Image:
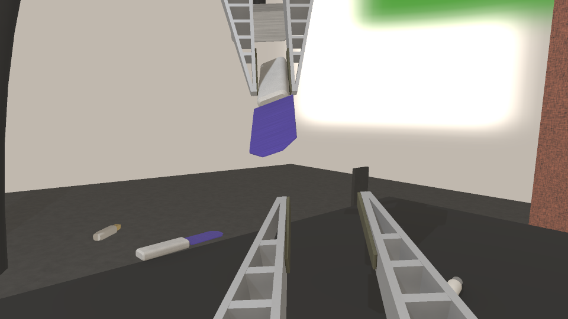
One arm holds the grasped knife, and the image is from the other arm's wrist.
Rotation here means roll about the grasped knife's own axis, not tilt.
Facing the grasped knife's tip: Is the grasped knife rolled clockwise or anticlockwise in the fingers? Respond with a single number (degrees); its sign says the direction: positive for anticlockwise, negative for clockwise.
24
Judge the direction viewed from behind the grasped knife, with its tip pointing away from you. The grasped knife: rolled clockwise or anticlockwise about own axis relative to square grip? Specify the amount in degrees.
24° clockwise
